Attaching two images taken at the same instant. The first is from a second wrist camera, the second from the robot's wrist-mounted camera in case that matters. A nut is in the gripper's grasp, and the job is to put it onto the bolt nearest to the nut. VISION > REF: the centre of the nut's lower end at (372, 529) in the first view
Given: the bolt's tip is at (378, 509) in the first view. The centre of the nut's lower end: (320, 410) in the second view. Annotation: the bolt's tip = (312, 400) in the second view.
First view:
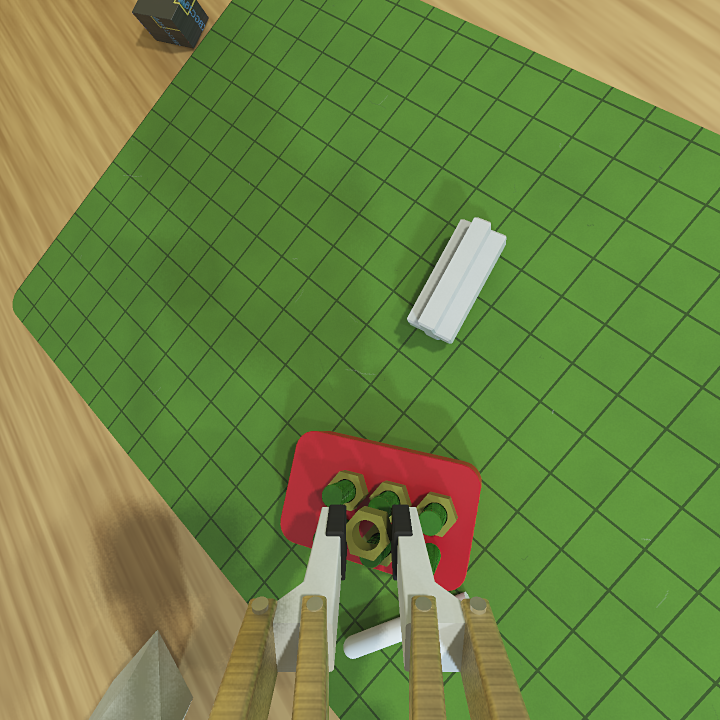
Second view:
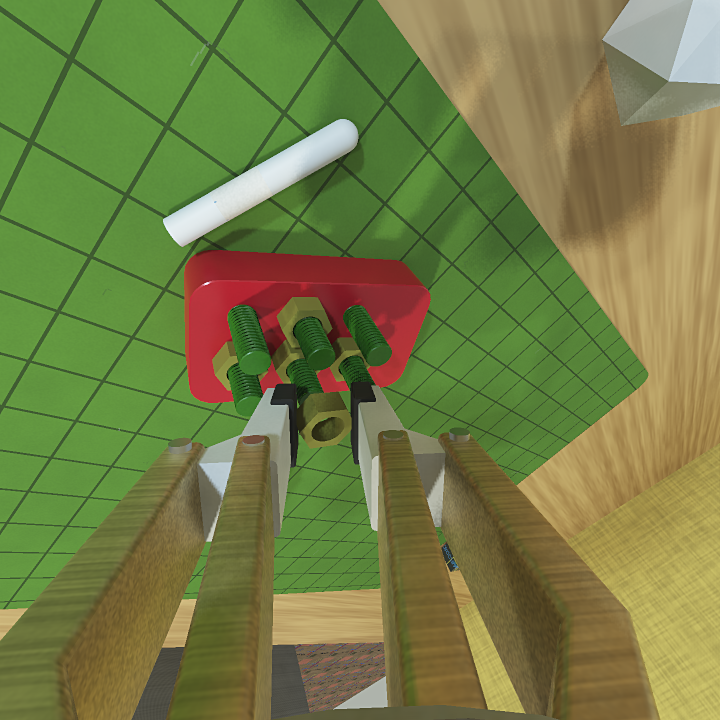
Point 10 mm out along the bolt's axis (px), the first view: (372, 513)
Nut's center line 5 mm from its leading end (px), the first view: (368, 532)
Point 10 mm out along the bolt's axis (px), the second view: (320, 421)
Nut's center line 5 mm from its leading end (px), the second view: (324, 421)
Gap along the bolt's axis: 10 mm
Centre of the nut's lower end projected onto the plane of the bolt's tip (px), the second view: (311, 389)
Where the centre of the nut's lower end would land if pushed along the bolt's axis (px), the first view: (379, 524)
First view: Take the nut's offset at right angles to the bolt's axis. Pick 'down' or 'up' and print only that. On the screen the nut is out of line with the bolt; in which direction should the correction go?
up
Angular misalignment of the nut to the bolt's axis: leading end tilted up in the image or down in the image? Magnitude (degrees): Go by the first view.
Up, 2 degrees
